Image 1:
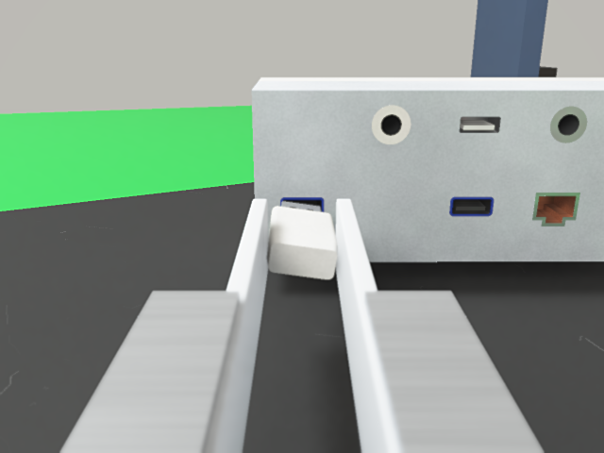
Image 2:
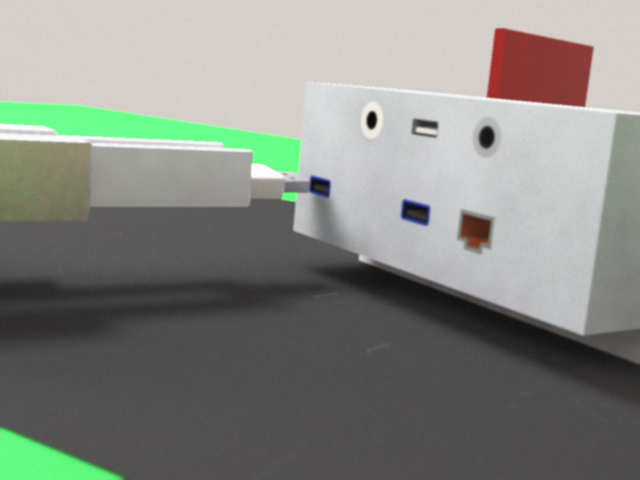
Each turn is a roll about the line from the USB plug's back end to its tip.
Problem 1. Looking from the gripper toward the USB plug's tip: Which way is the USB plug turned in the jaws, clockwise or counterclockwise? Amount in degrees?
9° clockwise
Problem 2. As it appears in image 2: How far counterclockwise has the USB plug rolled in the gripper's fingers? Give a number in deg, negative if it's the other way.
-9
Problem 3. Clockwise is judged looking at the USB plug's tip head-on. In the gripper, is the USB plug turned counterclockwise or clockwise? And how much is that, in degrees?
9° counterclockwise
